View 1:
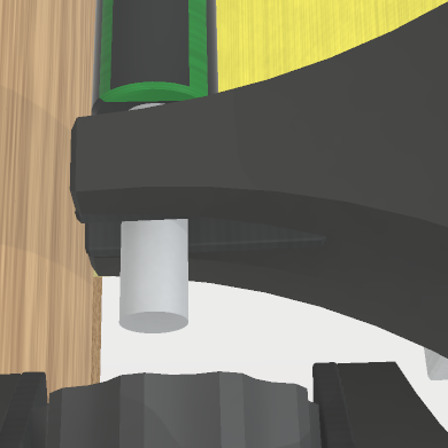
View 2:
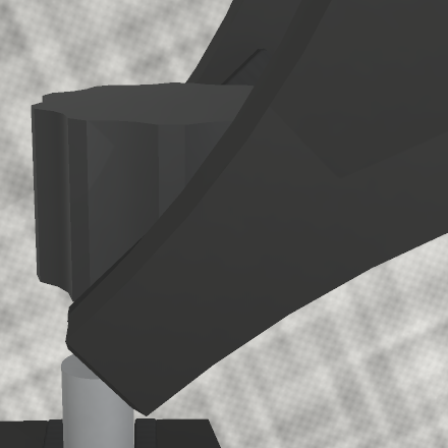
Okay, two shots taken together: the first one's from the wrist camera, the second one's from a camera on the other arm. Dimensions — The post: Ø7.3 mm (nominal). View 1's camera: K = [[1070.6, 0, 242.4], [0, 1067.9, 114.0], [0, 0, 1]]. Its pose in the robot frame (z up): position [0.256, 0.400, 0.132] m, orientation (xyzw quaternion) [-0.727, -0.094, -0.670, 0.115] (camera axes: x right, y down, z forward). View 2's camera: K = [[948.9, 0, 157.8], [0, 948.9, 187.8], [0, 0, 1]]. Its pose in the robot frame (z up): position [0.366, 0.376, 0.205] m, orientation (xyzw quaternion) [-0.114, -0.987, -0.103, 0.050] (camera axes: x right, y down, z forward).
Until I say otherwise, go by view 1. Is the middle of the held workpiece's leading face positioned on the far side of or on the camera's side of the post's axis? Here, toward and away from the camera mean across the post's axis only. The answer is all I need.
Camera's side
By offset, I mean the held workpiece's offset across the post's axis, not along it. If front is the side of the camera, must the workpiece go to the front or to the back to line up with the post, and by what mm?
To the back, 8.0 mm.
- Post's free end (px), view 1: (153, 322)
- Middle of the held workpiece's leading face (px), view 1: (177, 410)
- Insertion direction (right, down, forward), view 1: [-0.03, -0.87, 0.49]
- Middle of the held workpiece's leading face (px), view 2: (176, 265)
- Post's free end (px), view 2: (97, 363)
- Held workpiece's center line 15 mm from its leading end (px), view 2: (176, 111)
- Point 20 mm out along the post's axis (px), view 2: (93, 171)
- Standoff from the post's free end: 11.2 mm
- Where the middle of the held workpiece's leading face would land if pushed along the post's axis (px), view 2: (176, 374)
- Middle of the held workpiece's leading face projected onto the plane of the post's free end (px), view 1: (177, 296)
